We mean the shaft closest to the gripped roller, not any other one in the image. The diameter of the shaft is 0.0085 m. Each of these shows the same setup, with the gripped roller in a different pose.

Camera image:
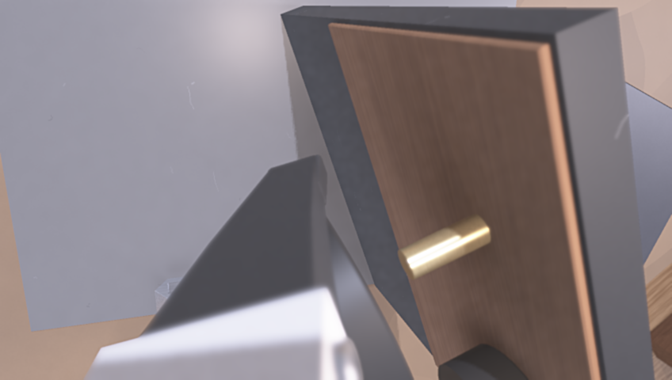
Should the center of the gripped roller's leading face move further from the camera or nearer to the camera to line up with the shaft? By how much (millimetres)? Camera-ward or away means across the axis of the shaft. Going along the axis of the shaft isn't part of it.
nearer, 1 mm
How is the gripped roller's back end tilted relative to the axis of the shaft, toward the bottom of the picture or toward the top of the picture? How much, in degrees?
down, 3.2°

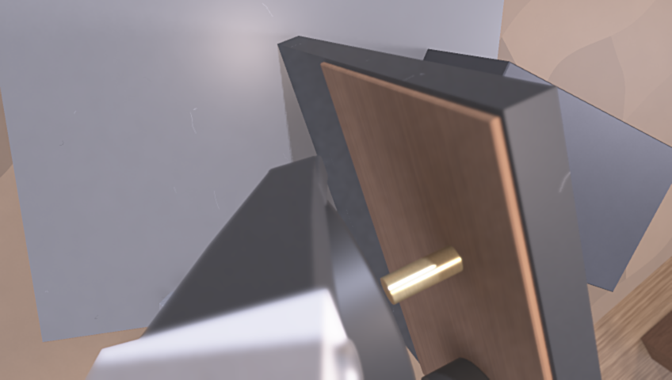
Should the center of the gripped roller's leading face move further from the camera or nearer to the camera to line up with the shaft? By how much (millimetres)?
further, 19 mm
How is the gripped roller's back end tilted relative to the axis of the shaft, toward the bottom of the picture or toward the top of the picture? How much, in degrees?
0.0°

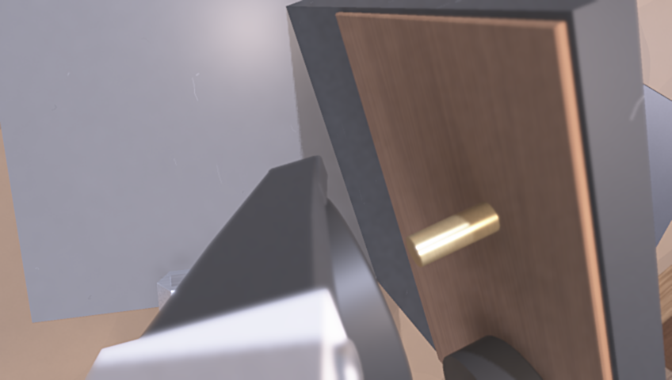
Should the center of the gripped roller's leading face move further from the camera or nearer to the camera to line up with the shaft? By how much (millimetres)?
nearer, 3 mm
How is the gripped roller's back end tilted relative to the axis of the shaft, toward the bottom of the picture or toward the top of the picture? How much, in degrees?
up, 1.1°

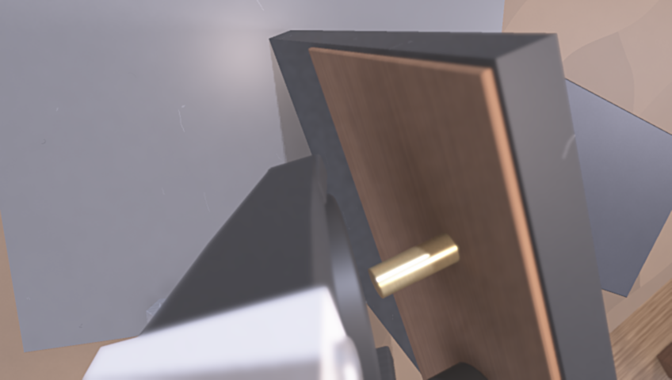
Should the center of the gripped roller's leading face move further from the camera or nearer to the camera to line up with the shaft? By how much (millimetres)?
further, 3 mm
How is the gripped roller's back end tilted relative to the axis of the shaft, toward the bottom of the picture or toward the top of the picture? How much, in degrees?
up, 12.8°
